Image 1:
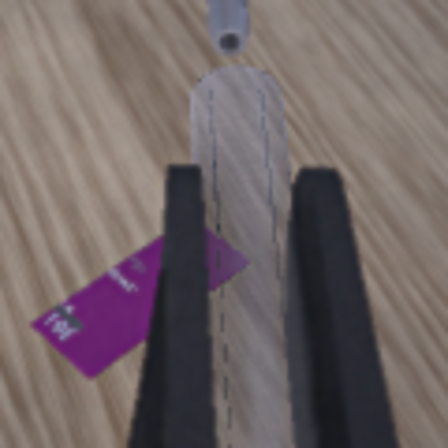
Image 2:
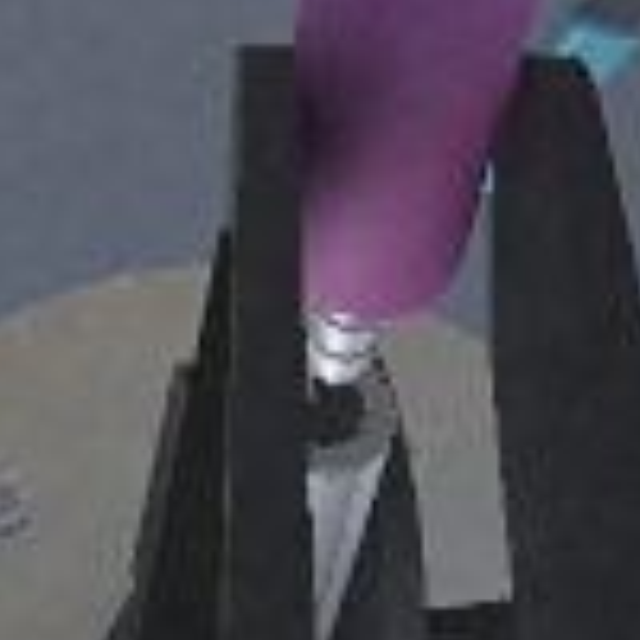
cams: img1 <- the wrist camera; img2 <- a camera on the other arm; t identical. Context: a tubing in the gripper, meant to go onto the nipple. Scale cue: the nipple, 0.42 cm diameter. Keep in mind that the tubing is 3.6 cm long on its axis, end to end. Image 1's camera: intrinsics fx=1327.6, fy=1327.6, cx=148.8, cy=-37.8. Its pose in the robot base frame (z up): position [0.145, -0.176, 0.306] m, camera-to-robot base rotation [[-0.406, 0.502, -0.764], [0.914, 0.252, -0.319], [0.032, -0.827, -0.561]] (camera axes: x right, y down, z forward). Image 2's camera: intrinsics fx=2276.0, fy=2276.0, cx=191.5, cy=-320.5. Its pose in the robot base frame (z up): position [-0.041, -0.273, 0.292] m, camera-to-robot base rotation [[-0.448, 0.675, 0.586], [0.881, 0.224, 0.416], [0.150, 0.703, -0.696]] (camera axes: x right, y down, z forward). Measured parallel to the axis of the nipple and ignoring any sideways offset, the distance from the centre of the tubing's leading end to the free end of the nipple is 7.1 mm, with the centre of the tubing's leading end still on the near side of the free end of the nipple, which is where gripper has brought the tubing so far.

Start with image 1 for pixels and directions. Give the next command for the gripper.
It's lined up and straight, so guide it straight on.
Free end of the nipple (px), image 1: (230, 42)
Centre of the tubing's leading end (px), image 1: (235, 96)
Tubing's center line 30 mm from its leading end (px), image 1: (260, 402)
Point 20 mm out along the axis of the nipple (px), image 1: (244, 206)
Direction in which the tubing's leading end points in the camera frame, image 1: [0.00, -0.62, 0.78]
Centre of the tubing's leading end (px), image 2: (327, 408)
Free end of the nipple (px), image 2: (338, 354)
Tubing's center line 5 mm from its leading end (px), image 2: (318, 443)
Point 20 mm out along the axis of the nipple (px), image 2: (305, 503)
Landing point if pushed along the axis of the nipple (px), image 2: (339, 351)
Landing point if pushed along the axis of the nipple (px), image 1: (231, 43)
